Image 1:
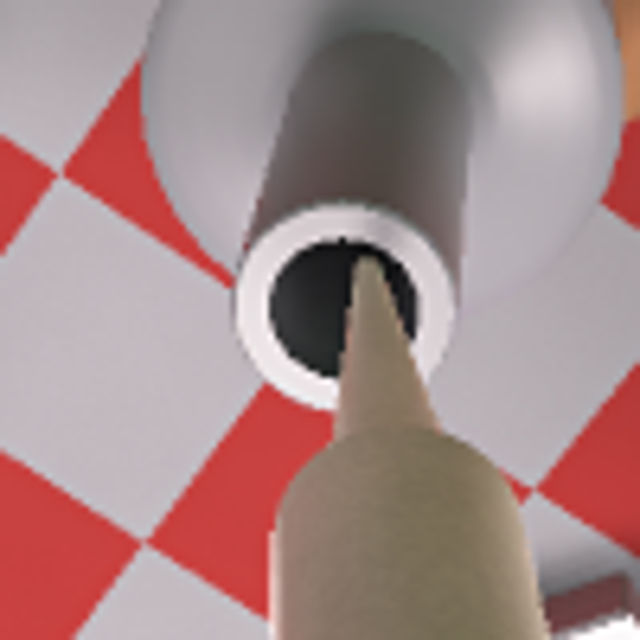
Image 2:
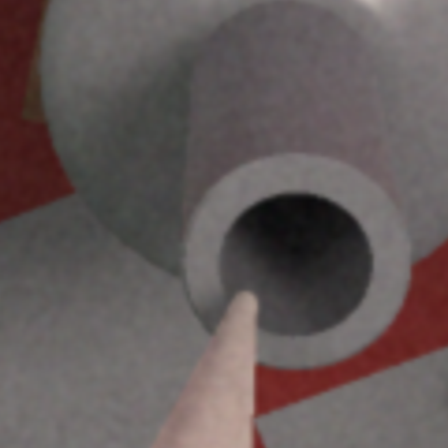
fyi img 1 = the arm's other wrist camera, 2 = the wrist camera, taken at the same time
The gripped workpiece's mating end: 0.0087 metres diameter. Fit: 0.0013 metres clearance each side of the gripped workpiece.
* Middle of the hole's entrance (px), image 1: (344, 310)
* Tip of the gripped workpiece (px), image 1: (368, 269)
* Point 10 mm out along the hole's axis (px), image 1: (335, 362)
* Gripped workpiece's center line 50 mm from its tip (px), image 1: (401, 564)
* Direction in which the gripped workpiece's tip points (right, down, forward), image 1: [-0.14, -0.27, 0.95]
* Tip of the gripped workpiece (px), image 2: (244, 303)
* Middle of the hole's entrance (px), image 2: (295, 265)
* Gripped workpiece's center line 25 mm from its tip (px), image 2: (208, 434)
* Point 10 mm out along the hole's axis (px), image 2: (298, 314)
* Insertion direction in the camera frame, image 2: [0.07, -0.31, 0.95]
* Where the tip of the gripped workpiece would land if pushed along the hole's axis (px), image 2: (244, 294)
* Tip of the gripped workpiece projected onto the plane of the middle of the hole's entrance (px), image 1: (369, 260)
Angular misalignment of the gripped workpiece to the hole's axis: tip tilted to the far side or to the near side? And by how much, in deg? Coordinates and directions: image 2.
Far side, 1°
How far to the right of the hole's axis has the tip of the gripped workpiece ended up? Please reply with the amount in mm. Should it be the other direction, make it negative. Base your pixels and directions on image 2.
-4
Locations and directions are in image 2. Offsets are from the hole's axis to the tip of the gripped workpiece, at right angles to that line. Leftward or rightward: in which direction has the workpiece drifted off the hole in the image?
Leftward
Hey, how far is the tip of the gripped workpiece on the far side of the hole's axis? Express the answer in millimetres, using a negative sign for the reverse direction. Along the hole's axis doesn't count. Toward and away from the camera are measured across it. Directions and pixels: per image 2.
2
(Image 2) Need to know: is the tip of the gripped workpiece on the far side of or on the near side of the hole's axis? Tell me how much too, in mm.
Far side, 2 mm
